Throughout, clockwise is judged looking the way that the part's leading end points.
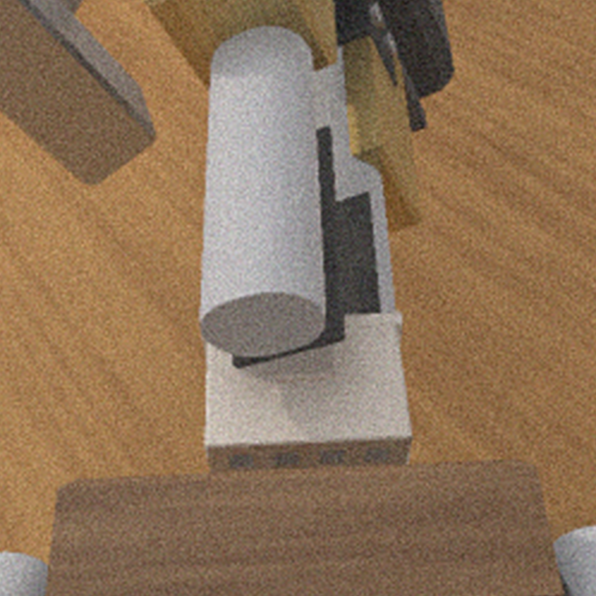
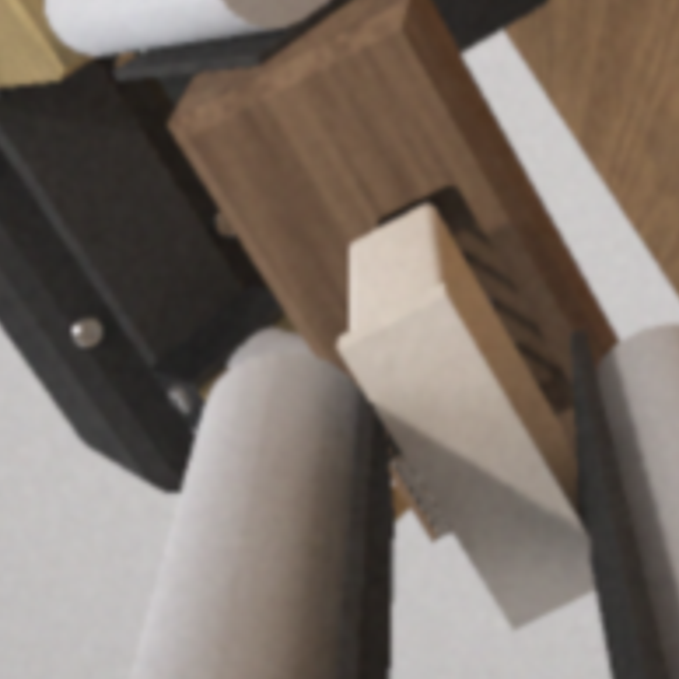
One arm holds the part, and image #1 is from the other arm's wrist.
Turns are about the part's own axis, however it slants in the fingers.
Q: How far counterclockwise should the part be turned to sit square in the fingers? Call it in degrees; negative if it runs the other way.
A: -24
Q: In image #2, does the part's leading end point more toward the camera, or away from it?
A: away
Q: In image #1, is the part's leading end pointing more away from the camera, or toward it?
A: toward
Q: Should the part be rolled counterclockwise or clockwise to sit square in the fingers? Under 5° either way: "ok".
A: clockwise
